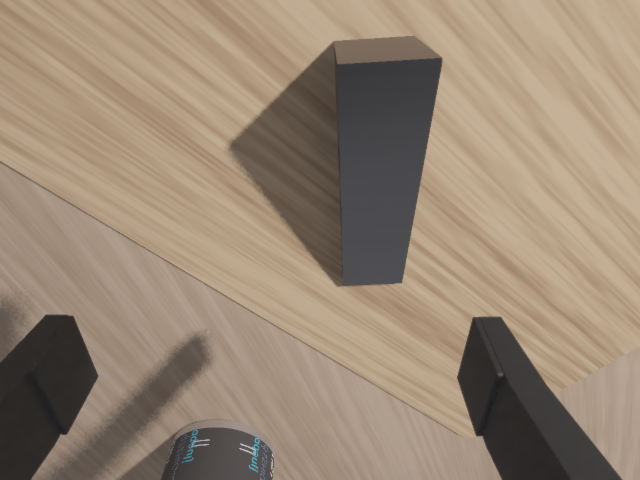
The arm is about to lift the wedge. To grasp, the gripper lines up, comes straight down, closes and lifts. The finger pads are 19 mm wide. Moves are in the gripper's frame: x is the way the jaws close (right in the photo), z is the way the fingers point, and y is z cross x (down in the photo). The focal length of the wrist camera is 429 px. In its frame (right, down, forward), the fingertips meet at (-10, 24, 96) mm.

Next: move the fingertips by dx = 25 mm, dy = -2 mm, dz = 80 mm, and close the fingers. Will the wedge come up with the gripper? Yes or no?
Yes

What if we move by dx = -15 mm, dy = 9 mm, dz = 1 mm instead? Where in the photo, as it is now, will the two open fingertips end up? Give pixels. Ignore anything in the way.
(37, 370) and (392, 371)
